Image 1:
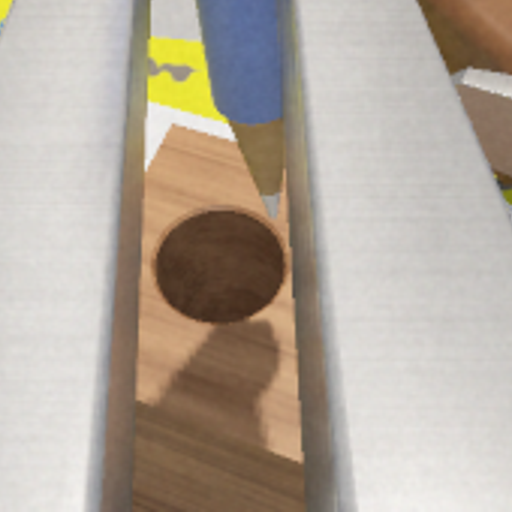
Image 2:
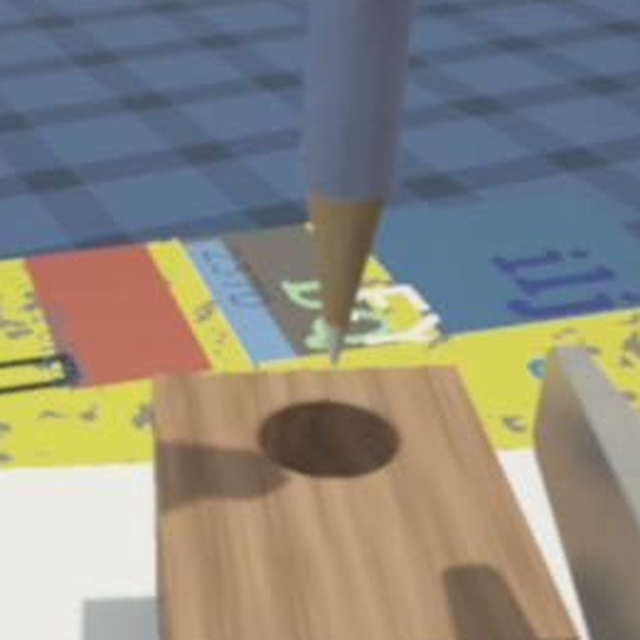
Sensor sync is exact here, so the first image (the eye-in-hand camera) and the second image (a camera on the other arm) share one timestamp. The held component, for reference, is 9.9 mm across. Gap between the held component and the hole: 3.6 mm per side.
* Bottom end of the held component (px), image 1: (273, 215)
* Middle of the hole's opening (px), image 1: (219, 262)
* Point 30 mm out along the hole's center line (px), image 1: (205, 103)
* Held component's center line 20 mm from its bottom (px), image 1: (255, 94)
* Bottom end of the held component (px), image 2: (333, 364)
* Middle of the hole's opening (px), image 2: (328, 434)
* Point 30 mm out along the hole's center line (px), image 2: (344, 208)
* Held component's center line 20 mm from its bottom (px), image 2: (347, 188)
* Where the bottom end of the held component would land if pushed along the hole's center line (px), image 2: (325, 477)
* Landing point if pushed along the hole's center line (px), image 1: (277, 293)

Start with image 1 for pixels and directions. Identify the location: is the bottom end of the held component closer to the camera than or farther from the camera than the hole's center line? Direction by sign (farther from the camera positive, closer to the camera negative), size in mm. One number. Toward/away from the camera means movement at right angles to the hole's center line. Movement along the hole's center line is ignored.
-5

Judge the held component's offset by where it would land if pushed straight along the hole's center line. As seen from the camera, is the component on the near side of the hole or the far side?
near

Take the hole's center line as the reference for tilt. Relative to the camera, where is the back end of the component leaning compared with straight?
Away from the camera

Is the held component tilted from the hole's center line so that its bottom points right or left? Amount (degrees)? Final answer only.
3.6° right

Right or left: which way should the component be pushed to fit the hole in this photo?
It should be pushed to the left.

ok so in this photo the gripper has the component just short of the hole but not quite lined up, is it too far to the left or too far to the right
too far to the right
